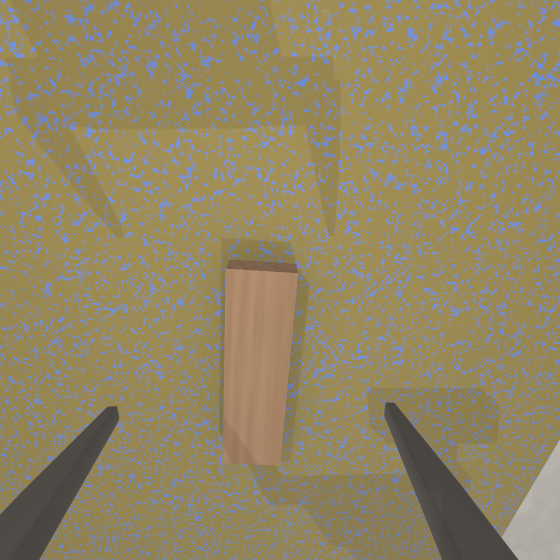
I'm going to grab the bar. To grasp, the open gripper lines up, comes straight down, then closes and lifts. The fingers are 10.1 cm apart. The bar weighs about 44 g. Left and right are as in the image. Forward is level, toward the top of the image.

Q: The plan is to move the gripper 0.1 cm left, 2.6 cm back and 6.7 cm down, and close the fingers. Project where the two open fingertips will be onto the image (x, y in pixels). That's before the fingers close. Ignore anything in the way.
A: [173, 368] and [344, 366]

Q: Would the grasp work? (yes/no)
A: yes

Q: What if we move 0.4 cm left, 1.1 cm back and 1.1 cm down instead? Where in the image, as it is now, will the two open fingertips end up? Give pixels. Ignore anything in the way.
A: [124, 415] and [364, 411]
